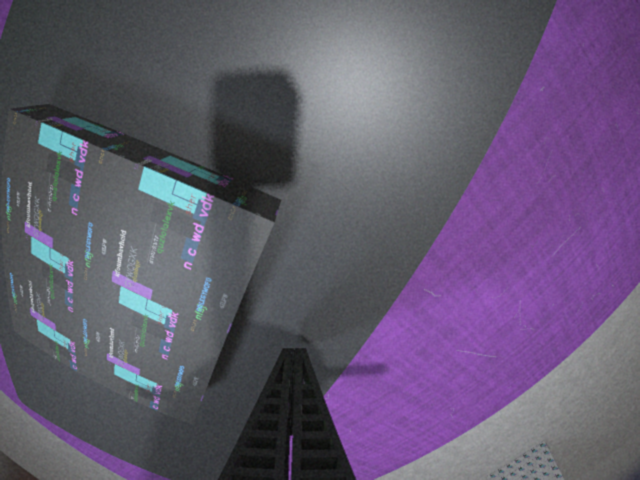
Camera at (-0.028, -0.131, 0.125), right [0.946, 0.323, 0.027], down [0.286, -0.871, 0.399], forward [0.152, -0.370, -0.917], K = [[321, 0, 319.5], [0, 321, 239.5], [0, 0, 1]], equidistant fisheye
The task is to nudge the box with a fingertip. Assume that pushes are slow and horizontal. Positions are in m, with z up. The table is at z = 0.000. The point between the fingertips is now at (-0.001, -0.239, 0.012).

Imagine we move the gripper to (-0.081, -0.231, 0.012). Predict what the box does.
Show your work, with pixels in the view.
The push goes from (294, 357) to (138, 297).
In the view, it goes mostly left.
The center of mass is at (106, 281).
The push's line passes through the center of mass.
Pushing left, through the center of mass, slides it with almost no turn.
Answer: It slides along with almost no turn.

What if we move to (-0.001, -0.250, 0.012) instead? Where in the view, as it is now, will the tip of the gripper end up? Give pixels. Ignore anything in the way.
(288, 371)

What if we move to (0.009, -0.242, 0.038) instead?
(312, 406)
